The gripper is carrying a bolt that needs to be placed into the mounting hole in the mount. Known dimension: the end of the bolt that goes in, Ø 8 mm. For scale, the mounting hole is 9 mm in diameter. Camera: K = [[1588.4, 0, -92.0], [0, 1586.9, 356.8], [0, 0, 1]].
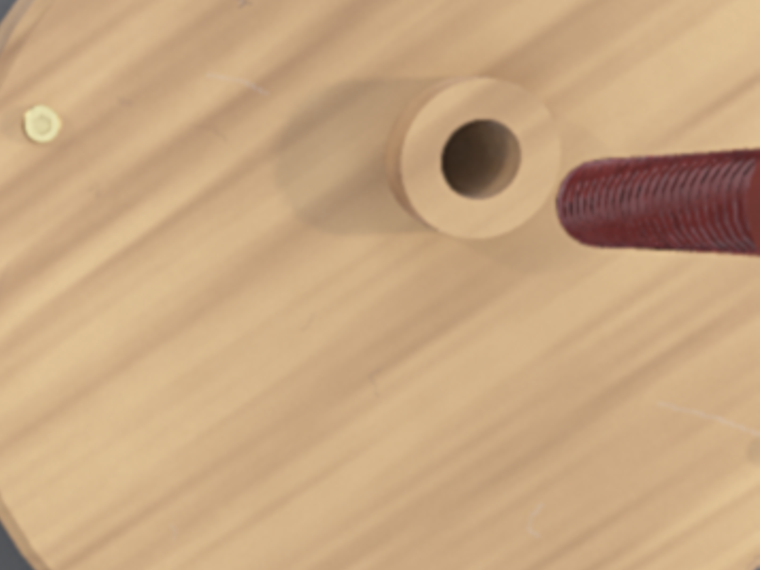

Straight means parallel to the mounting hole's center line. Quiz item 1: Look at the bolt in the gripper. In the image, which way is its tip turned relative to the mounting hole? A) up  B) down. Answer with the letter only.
B
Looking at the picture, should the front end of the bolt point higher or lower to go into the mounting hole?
higher
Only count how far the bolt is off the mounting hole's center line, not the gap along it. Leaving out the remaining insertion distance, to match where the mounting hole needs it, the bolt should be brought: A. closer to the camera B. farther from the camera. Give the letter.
B
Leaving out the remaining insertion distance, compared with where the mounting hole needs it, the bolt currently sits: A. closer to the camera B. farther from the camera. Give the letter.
A
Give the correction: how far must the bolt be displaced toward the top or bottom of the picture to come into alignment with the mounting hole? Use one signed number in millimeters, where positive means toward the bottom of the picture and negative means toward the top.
-1.2 mm
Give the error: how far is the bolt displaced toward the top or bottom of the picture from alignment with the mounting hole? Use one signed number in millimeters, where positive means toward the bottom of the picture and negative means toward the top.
+1.2 mm
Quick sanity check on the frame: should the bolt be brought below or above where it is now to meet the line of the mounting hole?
Above
